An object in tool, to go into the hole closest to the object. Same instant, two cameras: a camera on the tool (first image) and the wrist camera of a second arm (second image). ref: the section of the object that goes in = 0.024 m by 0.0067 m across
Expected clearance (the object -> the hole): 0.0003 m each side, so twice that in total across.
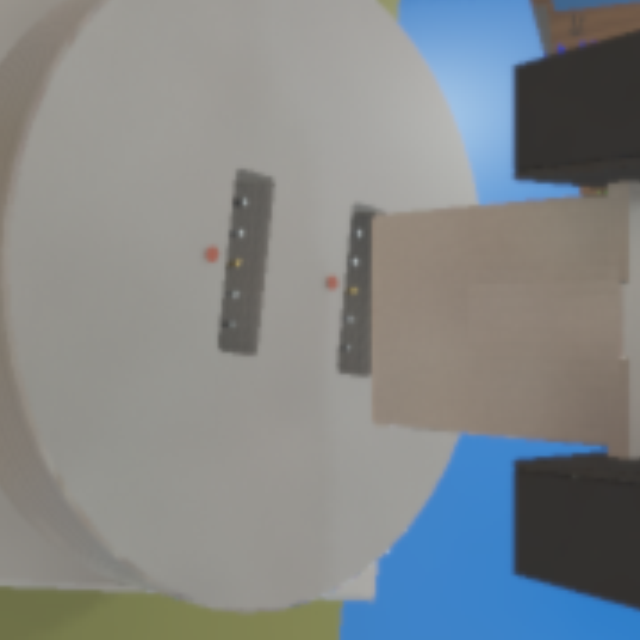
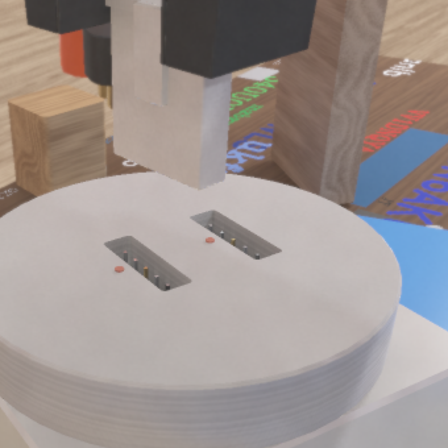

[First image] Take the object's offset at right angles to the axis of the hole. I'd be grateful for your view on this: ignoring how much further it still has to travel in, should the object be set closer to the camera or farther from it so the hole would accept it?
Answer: farther
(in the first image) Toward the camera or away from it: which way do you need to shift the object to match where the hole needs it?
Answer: Away
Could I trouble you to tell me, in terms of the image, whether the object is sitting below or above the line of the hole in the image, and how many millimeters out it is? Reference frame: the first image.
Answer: Below, 7.7 mm
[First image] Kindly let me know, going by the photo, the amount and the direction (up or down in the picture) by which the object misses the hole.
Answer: Down, 7.7 mm
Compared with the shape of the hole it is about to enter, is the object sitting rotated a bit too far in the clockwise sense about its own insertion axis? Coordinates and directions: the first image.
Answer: No
